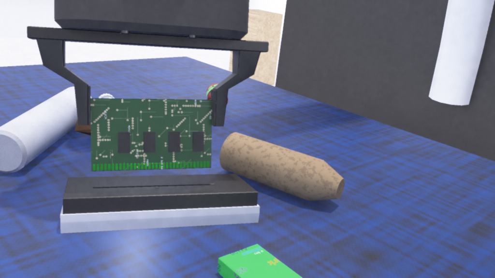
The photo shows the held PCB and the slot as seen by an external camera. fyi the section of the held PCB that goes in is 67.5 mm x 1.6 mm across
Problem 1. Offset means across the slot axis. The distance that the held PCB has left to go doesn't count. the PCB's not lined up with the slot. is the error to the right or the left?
to the left
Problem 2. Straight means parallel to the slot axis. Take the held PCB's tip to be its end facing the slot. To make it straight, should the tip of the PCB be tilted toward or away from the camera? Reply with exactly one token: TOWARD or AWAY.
AWAY
